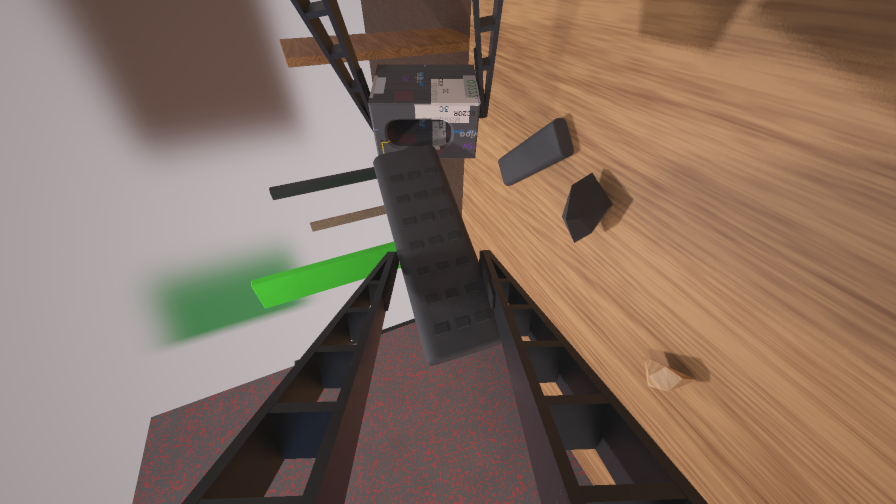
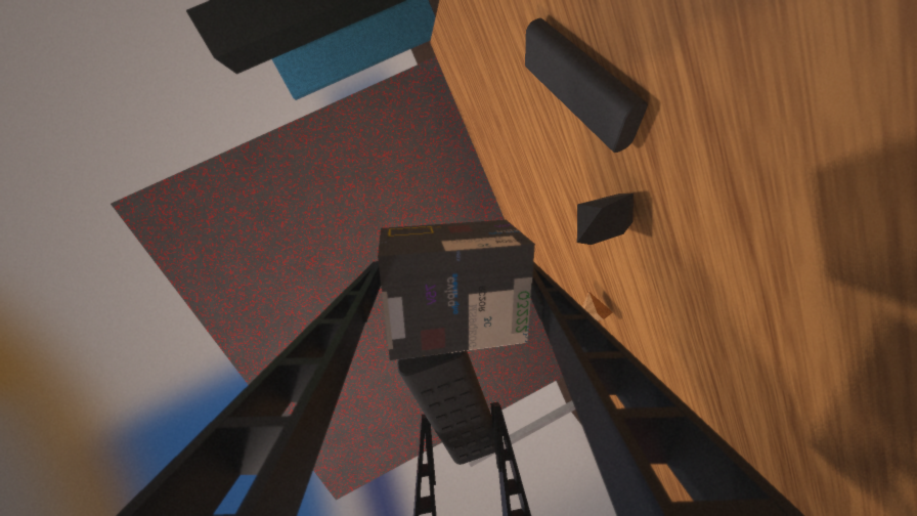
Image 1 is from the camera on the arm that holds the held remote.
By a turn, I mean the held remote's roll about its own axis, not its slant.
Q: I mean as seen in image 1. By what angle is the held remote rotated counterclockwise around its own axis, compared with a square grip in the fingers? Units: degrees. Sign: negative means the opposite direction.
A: -2
